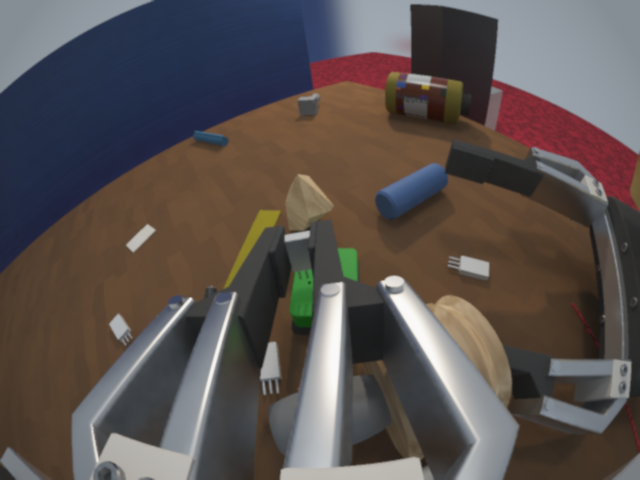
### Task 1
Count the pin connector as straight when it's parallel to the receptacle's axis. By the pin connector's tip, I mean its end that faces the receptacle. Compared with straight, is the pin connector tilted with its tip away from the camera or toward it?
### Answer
It's tilted with its tip toward the camera.
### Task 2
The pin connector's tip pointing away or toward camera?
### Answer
toward
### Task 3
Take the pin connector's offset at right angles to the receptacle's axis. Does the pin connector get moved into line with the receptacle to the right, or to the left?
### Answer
right
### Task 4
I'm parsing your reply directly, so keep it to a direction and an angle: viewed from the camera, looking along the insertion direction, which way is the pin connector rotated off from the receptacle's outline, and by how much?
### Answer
counterclockwise 12°
